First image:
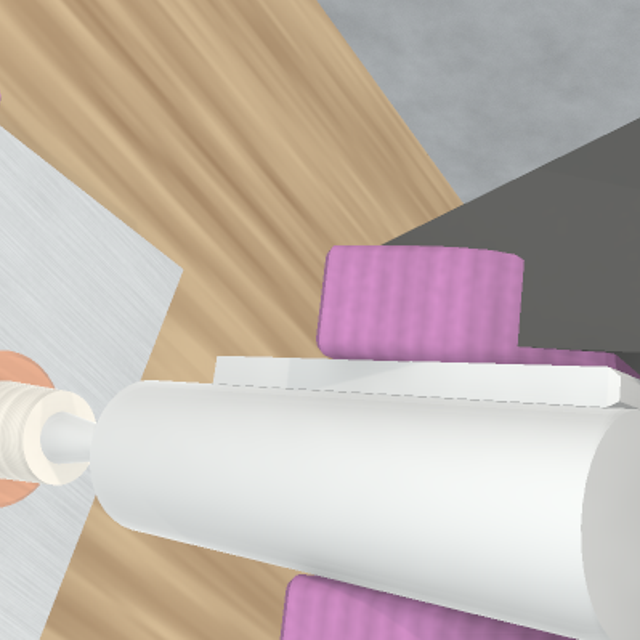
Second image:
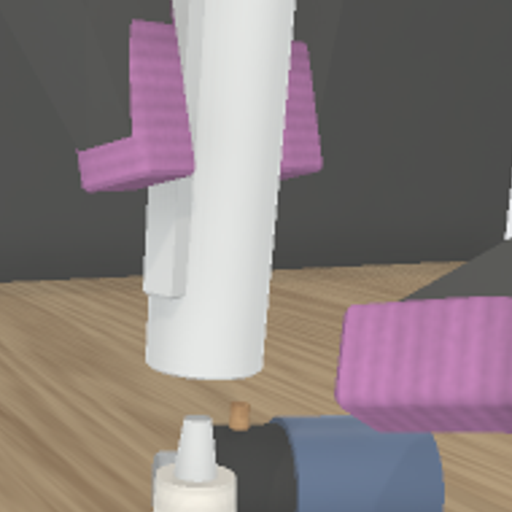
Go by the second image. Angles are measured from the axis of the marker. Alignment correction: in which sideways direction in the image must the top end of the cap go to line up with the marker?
Left
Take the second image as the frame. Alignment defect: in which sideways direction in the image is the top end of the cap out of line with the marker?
Right
